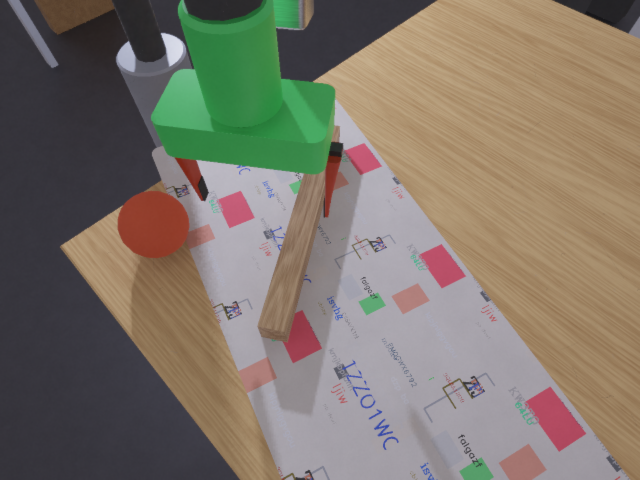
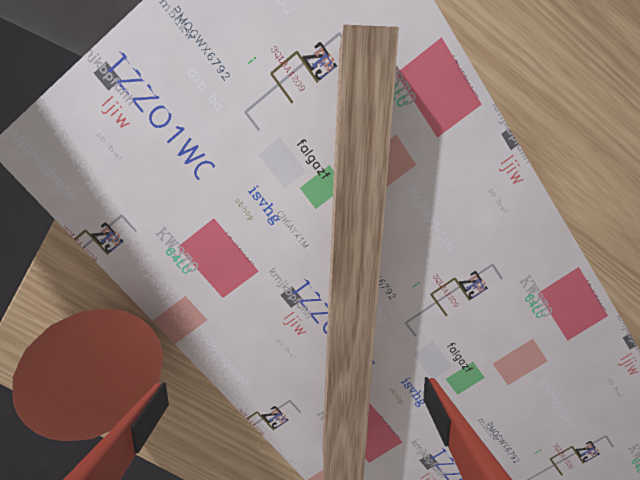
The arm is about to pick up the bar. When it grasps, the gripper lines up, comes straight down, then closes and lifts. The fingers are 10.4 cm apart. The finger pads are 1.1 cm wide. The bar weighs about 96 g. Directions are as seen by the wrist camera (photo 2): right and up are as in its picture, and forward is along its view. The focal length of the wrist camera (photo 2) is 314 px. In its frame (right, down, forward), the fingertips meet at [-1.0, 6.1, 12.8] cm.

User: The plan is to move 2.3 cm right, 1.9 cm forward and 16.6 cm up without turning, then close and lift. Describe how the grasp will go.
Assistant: The fingers miss it, and close on air.
